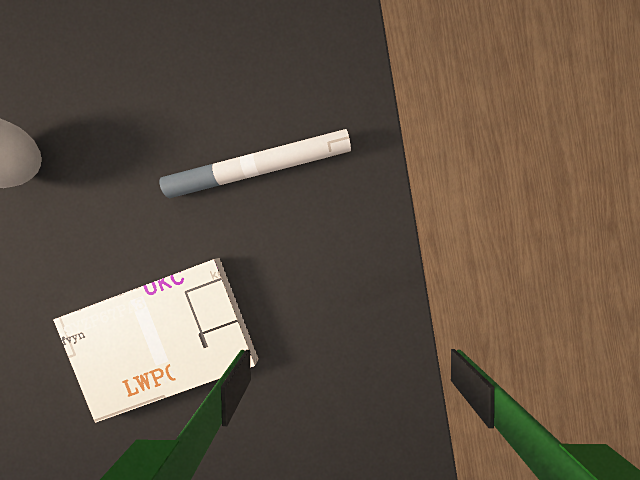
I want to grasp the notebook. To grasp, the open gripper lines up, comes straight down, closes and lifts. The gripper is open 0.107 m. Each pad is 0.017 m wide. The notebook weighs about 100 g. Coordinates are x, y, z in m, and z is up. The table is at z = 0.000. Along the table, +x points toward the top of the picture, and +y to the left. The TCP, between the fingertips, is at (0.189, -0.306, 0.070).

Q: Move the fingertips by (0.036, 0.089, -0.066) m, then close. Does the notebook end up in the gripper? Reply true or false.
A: false

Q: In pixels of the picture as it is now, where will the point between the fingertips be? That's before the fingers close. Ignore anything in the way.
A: (227, 277)
